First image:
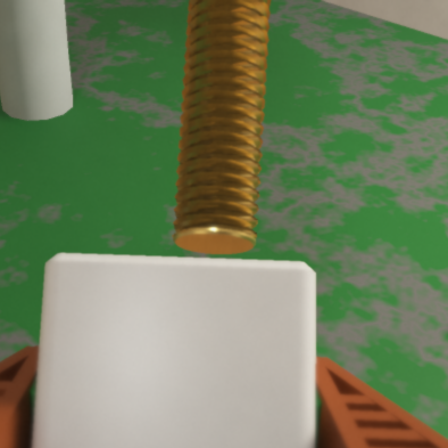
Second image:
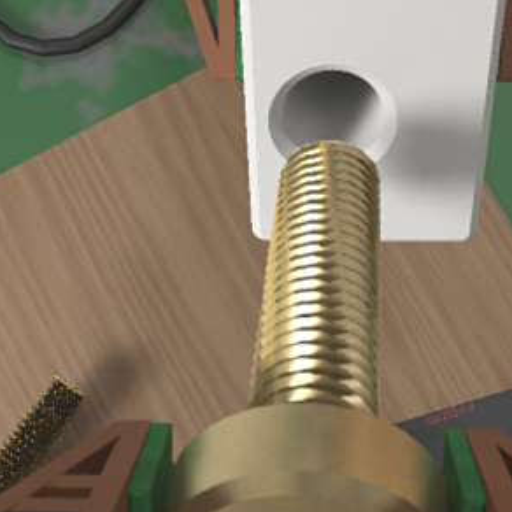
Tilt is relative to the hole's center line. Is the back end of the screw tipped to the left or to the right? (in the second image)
left

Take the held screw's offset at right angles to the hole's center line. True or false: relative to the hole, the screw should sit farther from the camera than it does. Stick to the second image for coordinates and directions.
False

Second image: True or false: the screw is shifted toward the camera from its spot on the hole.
False

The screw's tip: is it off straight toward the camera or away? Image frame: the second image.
Away, by 3°.
